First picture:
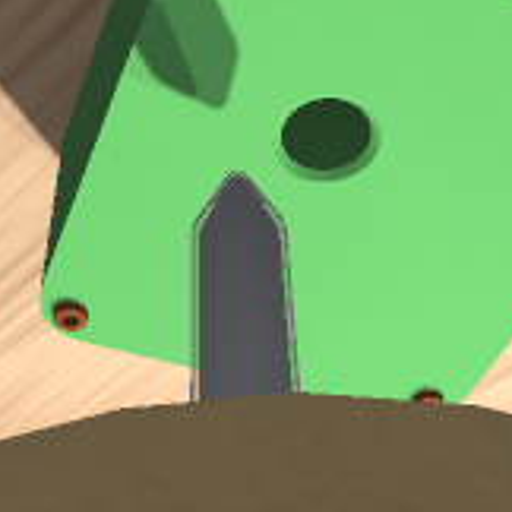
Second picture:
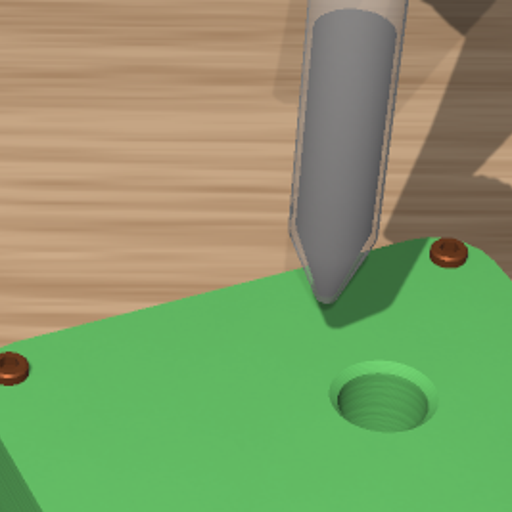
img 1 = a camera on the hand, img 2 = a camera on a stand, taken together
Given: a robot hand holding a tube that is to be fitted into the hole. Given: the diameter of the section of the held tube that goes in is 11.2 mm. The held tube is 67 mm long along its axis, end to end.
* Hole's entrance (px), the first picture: (326, 140)
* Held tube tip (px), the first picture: (237, 178)
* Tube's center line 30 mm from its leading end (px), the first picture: (244, 361)
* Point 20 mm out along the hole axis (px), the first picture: (339, 245)
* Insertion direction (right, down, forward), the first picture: [0.00, -0.68, 0.73]
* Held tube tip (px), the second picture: (326, 296)
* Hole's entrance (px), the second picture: (383, 395)
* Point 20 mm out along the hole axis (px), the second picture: (401, 268)
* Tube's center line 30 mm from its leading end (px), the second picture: (348, 88)
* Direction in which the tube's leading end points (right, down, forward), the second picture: [-0.04, 0.64, 0.77]
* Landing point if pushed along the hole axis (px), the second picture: (320, 349)
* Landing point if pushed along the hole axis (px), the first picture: (235, 136)
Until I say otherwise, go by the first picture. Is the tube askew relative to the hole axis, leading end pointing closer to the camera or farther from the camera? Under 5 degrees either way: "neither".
neither
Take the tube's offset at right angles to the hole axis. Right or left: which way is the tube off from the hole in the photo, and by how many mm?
Left, 11.7 mm
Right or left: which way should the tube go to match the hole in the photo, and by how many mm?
Right, 11.7 mm
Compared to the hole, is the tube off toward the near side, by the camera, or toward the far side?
Toward the near side, 2.0 mm.
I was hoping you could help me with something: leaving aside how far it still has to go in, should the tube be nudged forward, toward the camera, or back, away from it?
back
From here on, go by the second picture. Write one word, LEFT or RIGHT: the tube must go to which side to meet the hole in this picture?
RIGHT
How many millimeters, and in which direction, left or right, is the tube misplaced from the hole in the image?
8.8 mm, left
